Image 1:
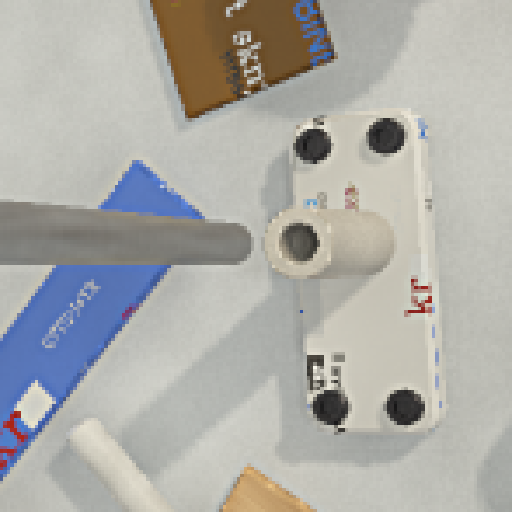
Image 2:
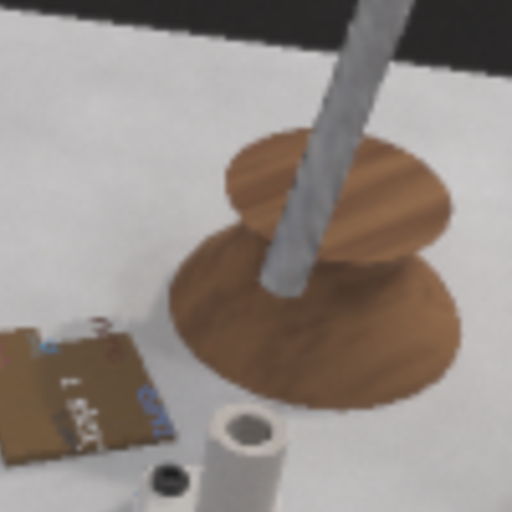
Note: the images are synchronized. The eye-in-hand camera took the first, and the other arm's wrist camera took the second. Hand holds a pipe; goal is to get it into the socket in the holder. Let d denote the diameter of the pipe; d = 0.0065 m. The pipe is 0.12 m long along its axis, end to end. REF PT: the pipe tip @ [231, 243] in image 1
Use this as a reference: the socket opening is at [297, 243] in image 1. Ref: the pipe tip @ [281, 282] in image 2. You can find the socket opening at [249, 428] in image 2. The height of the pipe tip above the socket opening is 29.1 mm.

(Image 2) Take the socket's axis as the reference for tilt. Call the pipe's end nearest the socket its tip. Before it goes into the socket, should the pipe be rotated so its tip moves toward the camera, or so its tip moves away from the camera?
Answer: It should be rotated so its tip moves away from the camera.
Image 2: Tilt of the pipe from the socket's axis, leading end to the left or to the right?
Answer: left
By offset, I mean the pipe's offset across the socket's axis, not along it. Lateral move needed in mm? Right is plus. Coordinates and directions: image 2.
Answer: -1 mm
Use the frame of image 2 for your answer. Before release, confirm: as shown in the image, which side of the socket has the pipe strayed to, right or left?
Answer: Right
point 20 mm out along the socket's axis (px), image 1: [249, 242]
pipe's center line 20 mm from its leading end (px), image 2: [323, 169]
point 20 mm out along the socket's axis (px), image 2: [266, 329]
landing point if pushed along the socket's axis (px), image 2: [255, 429]
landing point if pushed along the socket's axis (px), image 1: [302, 244]
